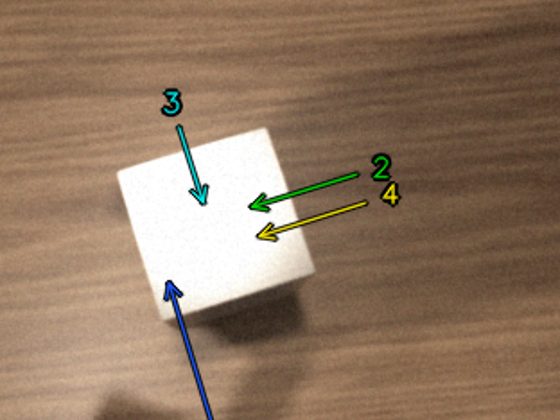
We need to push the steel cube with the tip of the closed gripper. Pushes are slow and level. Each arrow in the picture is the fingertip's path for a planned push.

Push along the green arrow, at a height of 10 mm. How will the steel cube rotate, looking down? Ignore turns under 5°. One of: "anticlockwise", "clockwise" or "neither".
anticlockwise
